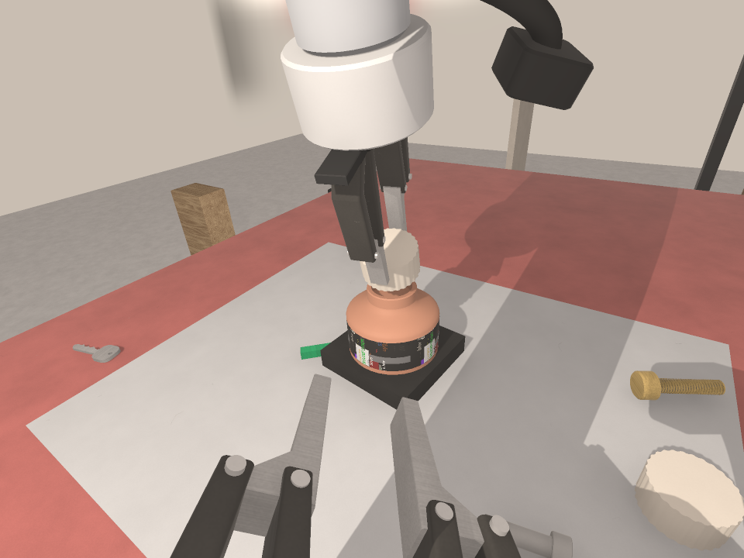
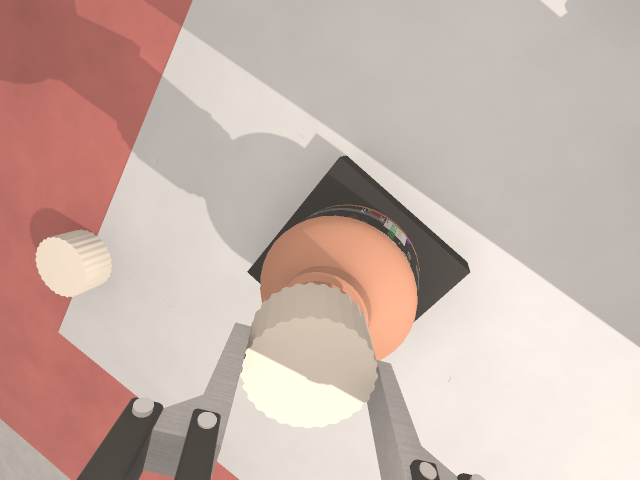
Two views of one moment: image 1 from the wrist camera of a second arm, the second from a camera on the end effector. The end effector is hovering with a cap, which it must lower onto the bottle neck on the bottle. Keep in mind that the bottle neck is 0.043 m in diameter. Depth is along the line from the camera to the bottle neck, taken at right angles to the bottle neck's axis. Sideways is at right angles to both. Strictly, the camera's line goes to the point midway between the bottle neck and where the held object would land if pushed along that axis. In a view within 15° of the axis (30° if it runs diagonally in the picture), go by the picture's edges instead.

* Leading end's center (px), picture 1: x=391, y=269
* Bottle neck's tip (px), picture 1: x=391, y=285
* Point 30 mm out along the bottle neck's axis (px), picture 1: x=390, y=254
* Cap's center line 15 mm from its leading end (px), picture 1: x=389, y=256
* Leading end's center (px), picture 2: x=309, y=335
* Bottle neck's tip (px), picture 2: x=320, y=318
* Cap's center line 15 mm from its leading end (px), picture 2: x=309, y=358
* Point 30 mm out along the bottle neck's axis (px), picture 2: x=298, y=353
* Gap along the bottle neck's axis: 16 mm
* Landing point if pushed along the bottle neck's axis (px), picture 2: x=320, y=317
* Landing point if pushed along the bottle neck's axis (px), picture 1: x=391, y=285
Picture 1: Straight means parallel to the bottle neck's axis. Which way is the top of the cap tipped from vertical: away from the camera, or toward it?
toward
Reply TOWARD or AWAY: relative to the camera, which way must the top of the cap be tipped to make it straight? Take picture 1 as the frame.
AWAY
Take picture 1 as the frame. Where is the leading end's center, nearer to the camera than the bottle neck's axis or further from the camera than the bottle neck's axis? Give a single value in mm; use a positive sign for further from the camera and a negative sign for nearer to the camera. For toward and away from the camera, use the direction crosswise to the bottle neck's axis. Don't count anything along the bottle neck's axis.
0
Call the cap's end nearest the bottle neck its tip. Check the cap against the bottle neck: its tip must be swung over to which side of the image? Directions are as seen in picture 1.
Left
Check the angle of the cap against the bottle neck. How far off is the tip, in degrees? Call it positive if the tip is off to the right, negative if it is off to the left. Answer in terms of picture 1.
+5.3°
